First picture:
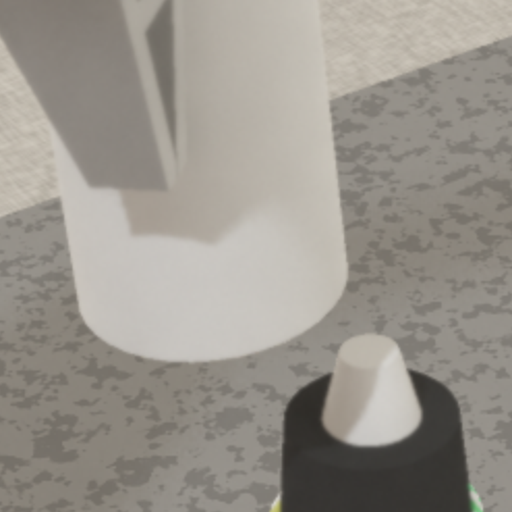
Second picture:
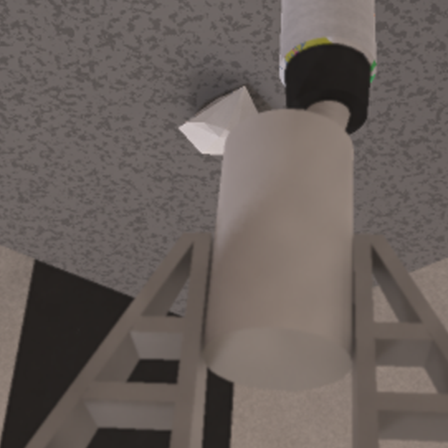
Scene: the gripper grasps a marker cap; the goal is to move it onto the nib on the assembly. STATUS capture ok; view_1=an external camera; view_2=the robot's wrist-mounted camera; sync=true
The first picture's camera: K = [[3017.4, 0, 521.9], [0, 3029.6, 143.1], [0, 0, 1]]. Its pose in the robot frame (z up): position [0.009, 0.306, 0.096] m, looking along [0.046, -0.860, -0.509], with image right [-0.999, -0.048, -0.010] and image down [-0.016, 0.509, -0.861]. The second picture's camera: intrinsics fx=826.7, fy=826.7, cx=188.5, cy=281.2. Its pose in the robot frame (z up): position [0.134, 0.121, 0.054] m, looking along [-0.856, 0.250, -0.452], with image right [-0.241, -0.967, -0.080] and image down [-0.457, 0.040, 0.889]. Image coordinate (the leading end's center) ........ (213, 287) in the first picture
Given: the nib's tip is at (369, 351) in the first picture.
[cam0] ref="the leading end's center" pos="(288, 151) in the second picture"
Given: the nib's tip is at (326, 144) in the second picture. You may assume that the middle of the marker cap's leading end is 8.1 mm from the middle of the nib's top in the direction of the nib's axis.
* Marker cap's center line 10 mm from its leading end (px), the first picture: (196, 160)
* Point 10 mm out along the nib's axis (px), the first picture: (363, 230)
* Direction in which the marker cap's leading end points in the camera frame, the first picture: [0.06, 0.86, 0.51]
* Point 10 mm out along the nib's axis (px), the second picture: (326, 198)
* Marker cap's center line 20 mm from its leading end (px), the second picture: (281, 272)
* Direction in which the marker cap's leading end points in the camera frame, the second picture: [0.10, -0.86, 0.49]
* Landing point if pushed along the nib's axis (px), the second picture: (289, 106)
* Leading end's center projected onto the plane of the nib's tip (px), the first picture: (220, 385)
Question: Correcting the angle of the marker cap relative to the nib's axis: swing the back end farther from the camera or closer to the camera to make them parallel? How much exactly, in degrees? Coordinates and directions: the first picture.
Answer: 0 degrees
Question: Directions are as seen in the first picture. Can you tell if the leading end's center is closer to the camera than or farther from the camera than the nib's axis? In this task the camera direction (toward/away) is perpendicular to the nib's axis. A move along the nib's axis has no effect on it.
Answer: Closer
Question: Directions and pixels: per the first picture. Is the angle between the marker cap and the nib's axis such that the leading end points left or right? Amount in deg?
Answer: 3 degrees right
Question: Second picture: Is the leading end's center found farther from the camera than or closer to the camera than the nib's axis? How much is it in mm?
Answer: 9 mm closer
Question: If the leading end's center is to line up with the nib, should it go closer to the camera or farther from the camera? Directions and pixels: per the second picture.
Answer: Farther
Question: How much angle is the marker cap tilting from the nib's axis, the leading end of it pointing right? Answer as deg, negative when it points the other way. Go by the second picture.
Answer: 1
